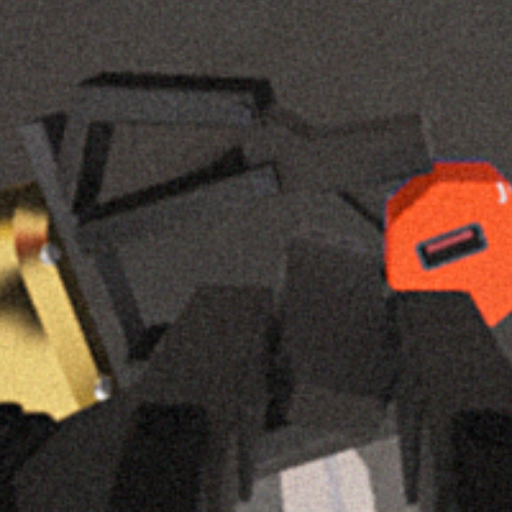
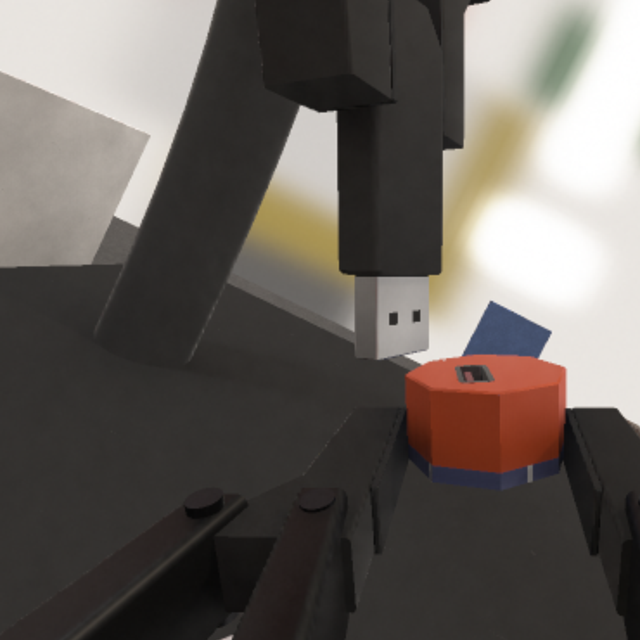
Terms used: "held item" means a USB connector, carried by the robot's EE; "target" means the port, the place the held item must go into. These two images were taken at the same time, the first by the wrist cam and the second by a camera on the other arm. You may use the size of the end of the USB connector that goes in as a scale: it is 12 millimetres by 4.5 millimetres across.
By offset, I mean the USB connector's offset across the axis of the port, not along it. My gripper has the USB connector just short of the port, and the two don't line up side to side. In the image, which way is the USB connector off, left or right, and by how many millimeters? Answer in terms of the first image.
Left, 23.4 mm
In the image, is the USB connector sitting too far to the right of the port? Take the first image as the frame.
No
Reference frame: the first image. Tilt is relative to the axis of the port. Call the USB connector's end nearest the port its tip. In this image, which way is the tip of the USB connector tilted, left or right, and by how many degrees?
Left, 2 degrees
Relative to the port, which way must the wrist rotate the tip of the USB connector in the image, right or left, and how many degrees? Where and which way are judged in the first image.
Right, 2 degrees
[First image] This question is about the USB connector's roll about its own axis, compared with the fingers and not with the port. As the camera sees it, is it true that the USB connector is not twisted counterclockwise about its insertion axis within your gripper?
Yes
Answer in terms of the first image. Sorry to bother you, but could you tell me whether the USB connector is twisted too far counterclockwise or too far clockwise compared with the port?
Clockwise
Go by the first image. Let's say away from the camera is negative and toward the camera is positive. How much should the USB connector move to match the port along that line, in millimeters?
-9.8 mm
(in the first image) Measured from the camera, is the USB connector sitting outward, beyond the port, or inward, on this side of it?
Inward
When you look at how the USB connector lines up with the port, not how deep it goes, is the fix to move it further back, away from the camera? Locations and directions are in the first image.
Yes
